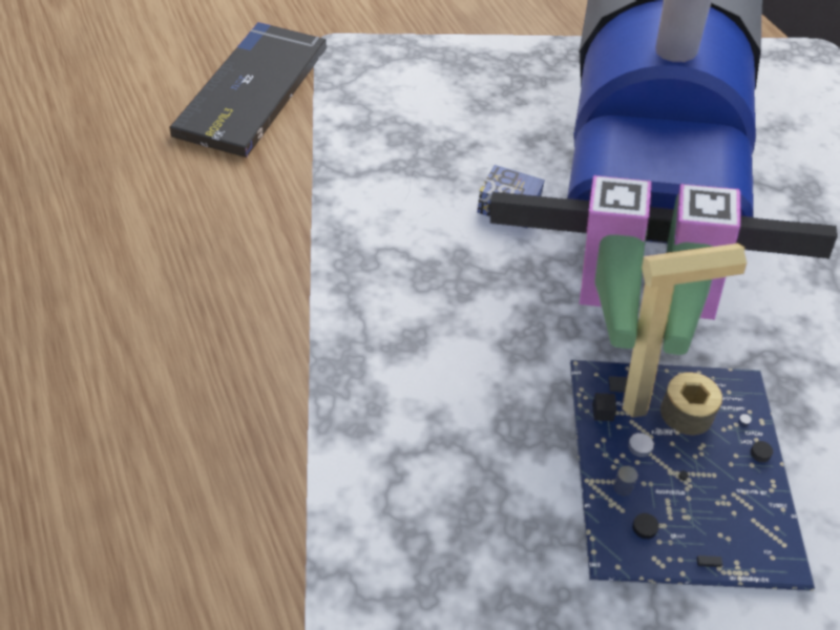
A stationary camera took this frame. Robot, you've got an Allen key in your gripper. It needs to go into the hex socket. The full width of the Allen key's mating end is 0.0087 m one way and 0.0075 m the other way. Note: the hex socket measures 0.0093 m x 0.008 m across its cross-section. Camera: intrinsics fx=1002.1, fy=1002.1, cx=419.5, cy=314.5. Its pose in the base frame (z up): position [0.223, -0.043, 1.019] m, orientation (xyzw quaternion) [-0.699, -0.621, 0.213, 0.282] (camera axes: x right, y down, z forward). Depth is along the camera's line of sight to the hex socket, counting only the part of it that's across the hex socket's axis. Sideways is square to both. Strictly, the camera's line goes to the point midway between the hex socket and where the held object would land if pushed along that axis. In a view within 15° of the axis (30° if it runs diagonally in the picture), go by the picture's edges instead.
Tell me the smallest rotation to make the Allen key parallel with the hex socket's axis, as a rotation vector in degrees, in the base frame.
[-5, 1, 0]
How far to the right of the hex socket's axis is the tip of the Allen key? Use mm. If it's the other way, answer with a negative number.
-16
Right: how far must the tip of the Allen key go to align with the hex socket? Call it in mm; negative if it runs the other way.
16
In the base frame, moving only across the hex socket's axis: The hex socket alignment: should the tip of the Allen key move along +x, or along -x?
-x
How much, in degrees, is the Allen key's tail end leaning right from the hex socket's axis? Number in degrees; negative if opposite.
-5
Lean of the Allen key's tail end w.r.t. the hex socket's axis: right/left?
Left
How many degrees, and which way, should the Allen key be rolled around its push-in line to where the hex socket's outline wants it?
10° clockwise.
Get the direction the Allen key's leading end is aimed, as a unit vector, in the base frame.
[0.02, 0.09, -1.00]
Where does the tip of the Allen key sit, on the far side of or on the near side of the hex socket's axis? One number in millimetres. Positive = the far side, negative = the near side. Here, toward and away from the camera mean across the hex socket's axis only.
-26
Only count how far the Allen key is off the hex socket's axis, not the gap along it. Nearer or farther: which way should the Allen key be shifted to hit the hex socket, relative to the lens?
Farther
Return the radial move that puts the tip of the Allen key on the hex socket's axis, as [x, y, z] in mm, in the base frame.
[-12.8, 27.4, 0.0]
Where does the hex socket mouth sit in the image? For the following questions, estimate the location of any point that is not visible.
(695, 393)
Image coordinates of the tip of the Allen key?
(635, 407)
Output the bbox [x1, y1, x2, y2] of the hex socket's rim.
[682, 383, 708, 403]
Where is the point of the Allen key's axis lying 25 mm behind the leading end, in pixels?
(645, 357)
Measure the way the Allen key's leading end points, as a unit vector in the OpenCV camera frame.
[0.04, 0.67, 0.74]
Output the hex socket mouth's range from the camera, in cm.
35.1 cm
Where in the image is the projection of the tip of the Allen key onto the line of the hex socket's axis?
(705, 369)
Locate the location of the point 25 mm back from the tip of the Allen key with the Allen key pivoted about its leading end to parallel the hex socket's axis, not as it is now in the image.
(653, 358)
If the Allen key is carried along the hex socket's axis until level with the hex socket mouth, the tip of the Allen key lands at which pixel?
(627, 431)
